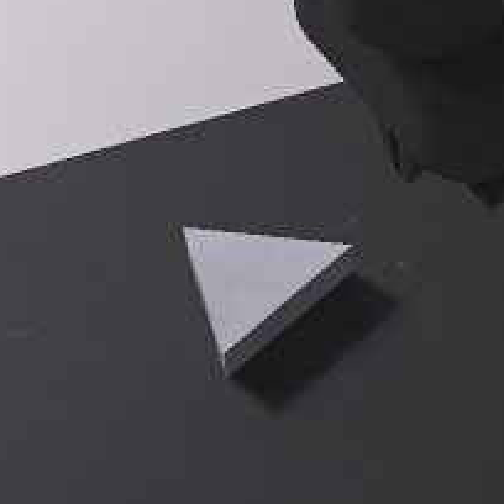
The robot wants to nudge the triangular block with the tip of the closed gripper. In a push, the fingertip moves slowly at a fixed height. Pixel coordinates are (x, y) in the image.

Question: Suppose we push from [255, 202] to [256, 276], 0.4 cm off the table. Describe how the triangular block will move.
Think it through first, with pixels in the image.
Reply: In the image, it goes mostly down.
The center of mass is at [254, 287]. Projected to the push's height, it's at [255, 296].
The push's line passes through the center of mass.
Pushing down, through the center of mass, slides it with almost no turn.
Answer: It slides along with almost no turn.
